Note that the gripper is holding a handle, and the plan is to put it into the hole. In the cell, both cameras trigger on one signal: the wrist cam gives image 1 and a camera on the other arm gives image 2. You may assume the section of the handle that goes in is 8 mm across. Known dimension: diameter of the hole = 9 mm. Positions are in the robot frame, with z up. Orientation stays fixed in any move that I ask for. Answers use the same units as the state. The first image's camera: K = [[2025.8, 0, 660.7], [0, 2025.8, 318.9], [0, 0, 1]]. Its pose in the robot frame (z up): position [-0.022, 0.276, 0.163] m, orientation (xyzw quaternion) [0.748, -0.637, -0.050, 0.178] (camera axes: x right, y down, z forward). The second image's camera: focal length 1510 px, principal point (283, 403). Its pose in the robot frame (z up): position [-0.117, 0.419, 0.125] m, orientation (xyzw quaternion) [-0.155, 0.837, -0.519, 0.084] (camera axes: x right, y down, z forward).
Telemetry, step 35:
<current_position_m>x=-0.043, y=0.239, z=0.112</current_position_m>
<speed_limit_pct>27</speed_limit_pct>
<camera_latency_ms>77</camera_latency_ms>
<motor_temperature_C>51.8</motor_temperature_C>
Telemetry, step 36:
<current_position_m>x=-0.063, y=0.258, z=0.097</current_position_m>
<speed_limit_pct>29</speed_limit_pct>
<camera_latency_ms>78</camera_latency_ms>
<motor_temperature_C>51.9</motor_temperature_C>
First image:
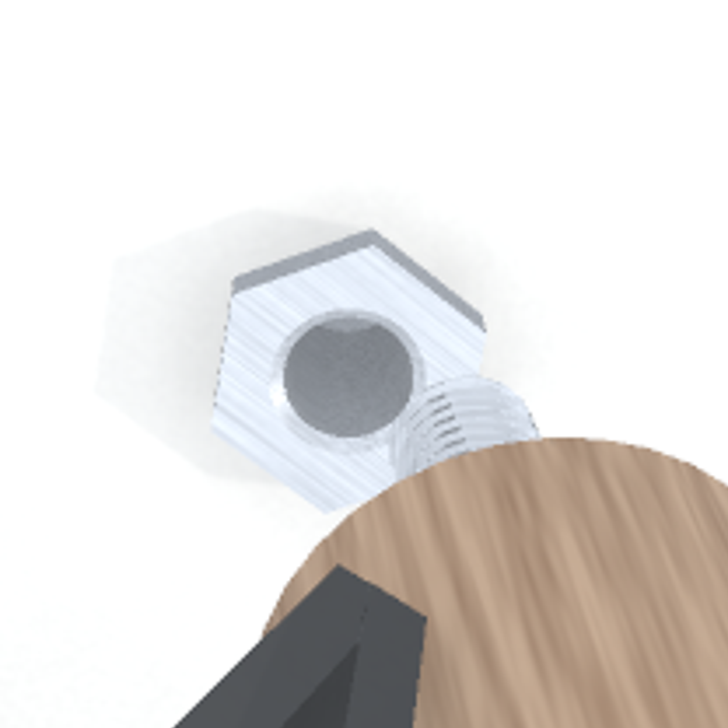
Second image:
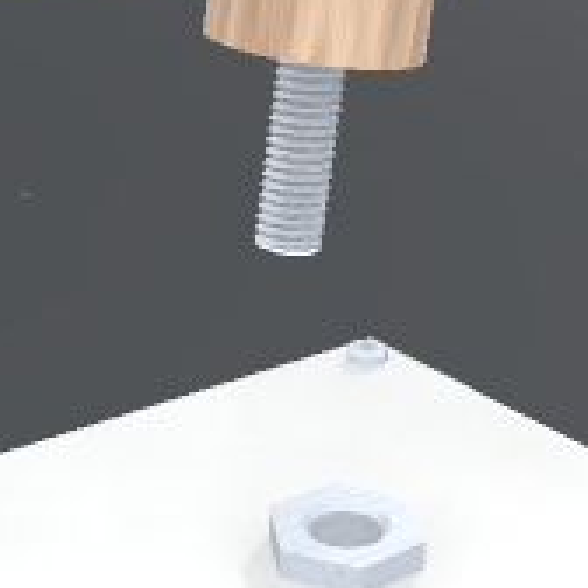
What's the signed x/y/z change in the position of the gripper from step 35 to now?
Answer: x=-0.020, y=0.019, z=-0.015
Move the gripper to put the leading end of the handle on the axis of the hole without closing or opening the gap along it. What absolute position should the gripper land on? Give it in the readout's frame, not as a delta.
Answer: x=-0.073, y=0.262, z=0.097
